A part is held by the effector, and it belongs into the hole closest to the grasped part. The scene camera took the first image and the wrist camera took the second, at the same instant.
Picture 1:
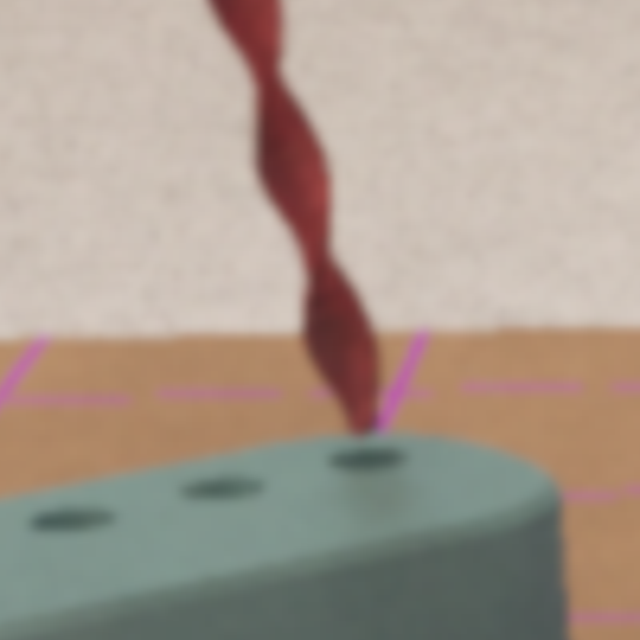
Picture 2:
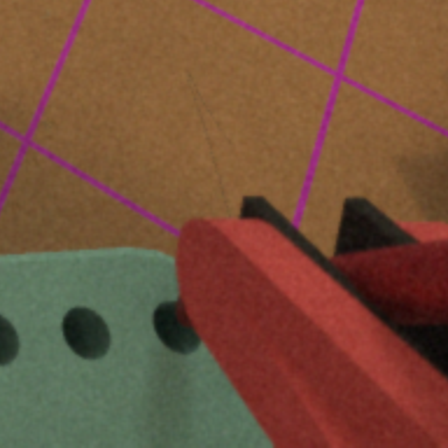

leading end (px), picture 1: [363, 424]
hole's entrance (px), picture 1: [368, 459]
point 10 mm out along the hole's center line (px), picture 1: [357, 305]
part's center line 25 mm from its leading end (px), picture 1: [259, 52]
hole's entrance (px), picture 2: [177, 327]
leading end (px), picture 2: [187, 304]
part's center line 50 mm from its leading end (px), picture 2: [409, 285]
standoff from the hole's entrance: 1.6 mm
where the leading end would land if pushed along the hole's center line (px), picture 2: [179, 305]
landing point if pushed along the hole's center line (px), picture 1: [365, 449]
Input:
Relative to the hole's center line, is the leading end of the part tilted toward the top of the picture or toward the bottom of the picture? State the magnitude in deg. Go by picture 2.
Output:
down, 0.5°
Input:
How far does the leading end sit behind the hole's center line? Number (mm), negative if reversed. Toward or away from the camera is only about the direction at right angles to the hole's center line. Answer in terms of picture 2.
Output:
1.0
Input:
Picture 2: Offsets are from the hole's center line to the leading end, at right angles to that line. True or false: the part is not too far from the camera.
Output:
False
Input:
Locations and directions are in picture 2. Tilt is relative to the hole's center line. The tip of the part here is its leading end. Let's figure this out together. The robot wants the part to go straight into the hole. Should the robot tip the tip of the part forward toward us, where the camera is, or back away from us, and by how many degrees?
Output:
Forward toward us, 11.6 degrees.
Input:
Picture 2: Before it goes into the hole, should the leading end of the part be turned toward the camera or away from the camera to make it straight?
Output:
toward
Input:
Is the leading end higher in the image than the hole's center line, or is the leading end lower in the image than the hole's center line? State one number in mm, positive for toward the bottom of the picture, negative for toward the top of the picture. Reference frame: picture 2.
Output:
-2.1
